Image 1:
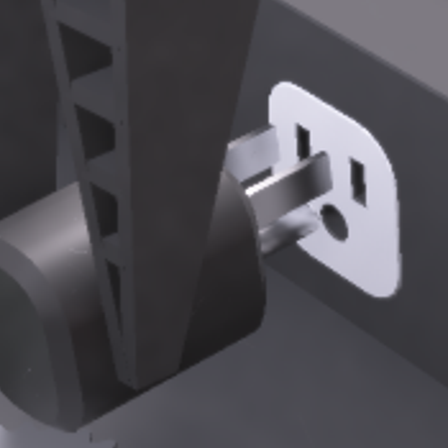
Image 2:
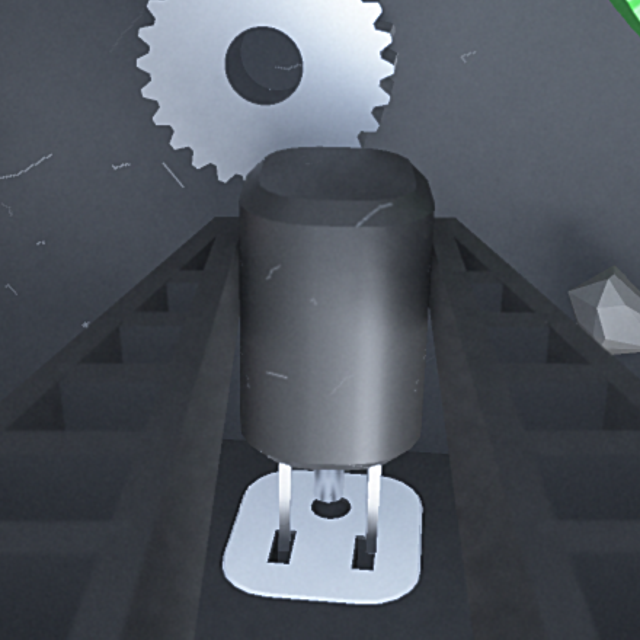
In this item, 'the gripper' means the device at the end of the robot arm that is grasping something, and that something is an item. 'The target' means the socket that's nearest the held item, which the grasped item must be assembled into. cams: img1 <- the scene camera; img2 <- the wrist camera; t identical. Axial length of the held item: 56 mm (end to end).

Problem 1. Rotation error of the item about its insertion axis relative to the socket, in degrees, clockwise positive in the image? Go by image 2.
-6.0
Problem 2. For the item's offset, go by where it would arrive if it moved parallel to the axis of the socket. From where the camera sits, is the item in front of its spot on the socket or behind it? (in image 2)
in front
